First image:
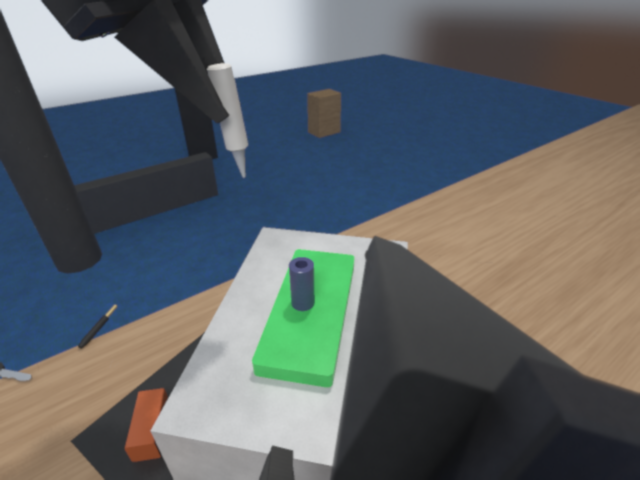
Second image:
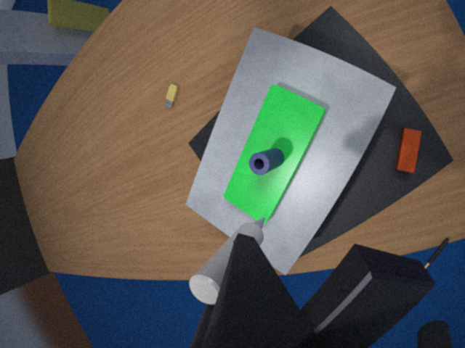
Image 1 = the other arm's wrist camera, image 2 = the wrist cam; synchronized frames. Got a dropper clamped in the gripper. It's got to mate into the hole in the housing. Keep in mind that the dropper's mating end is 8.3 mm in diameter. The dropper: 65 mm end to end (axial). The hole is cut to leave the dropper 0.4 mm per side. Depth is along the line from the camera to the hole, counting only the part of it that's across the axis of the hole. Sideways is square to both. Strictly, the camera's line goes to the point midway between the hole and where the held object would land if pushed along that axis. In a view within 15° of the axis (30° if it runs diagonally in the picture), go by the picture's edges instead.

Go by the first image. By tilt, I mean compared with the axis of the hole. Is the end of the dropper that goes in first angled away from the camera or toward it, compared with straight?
toward
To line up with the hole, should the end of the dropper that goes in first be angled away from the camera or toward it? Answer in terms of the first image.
away
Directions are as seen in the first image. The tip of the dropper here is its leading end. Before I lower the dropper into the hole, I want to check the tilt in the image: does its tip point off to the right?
Yes
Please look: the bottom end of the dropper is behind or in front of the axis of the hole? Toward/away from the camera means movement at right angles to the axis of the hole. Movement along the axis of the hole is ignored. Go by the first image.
behind
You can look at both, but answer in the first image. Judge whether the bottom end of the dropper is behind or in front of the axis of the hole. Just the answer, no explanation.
behind
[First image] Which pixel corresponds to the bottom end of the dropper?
x=244, y=176
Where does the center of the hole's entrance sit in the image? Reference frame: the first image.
x=301, y=264
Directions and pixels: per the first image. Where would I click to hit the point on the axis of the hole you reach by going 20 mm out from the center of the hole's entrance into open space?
x=300, y=241
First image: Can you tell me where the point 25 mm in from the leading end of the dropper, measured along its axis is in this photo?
x=235, y=138
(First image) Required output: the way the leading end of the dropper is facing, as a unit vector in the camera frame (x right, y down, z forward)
[0.10, 0.83, 0.55]
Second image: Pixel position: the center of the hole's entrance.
x=258, y=163
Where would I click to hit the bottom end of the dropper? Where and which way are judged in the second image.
x=263, y=218
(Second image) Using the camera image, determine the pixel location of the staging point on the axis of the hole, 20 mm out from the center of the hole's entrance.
x=247, y=168
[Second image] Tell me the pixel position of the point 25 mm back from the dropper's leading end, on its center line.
x=246, y=239
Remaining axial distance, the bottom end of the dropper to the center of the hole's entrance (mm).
63 mm
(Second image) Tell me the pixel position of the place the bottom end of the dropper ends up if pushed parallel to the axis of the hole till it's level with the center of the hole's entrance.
x=295, y=189
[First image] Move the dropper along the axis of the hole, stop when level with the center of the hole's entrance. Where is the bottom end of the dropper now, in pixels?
x=254, y=256
